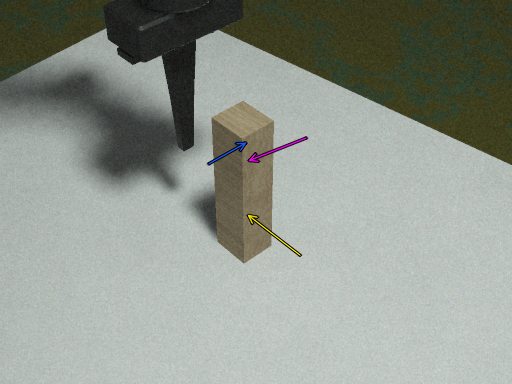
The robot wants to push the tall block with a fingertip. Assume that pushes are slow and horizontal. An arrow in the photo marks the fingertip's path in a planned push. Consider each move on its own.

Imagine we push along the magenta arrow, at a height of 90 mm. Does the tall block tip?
Yes.

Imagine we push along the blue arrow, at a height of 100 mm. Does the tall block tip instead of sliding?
Yes
